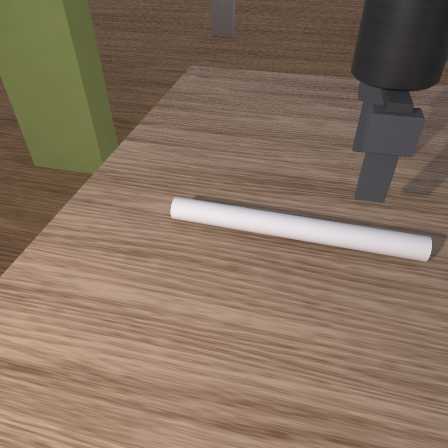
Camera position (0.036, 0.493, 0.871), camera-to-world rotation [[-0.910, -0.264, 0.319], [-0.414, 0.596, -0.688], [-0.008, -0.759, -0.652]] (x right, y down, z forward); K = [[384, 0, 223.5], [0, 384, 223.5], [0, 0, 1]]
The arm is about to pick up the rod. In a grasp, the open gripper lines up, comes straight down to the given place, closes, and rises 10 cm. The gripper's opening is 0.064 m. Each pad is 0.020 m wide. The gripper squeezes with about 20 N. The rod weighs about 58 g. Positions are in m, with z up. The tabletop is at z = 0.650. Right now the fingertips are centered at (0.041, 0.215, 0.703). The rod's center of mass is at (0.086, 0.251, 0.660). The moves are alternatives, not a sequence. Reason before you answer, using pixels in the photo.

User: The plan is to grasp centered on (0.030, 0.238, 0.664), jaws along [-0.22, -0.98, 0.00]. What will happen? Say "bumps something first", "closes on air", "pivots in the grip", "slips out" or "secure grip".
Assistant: Open fingertips: (349, 254) and (379, 212)
Their height above the table: 0.014 m
Way in: clear.
The fingers overlap it by 0.006 m from their tips.
They meet a corner or a slope.
That's too steep for friction to hold.
Answer: slips out

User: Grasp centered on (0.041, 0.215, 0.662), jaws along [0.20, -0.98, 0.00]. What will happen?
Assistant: Open fingertips: (356, 238) and (354, 192)
Their height above the table: 0.012 m
Way in: a finger hits the rod at (370, 235).
Answer: A finger hits the rod on the way in.
